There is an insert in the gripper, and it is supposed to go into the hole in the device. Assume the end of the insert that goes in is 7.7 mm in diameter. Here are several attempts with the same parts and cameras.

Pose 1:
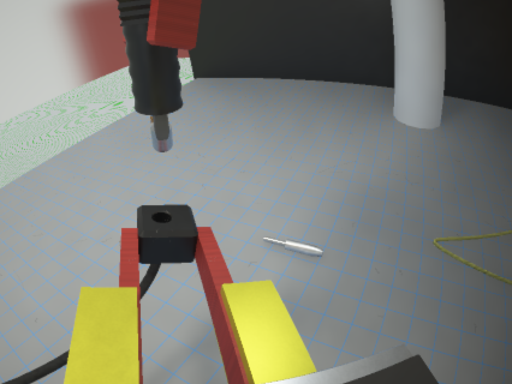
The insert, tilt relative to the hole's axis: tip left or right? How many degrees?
7 degrees right

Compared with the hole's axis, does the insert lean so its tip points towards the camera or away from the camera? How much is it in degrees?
8 degrees away

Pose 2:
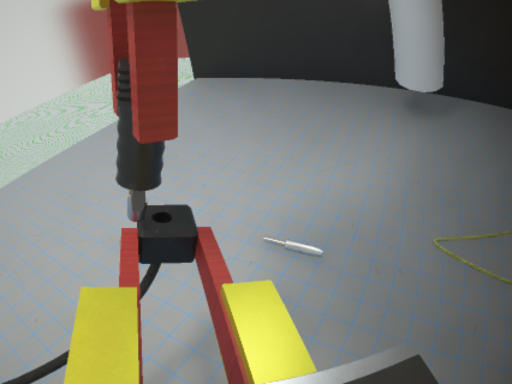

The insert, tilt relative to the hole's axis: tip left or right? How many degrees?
3 degrees left

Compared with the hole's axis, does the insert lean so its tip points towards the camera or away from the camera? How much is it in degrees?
0 degrees

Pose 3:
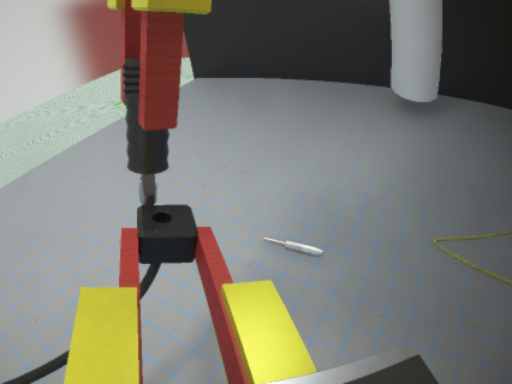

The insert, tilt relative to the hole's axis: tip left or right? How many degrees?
2 degrees right

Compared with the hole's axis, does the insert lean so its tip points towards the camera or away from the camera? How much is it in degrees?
3 degrees towards

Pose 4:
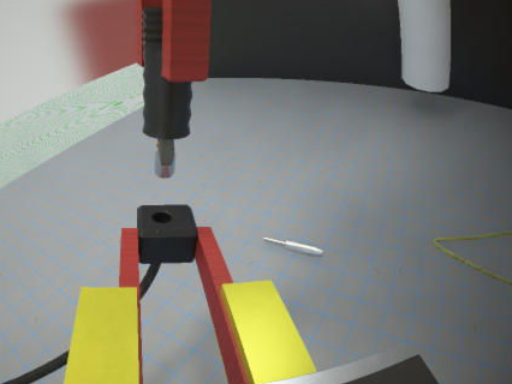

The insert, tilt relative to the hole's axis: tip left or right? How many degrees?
0 degrees

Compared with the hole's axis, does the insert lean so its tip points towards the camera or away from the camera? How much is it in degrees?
0 degrees

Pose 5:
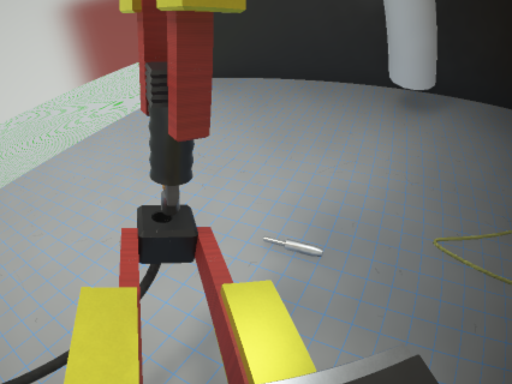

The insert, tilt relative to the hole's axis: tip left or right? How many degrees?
2 degrees right

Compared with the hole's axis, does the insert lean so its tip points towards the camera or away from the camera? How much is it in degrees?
1 degree away
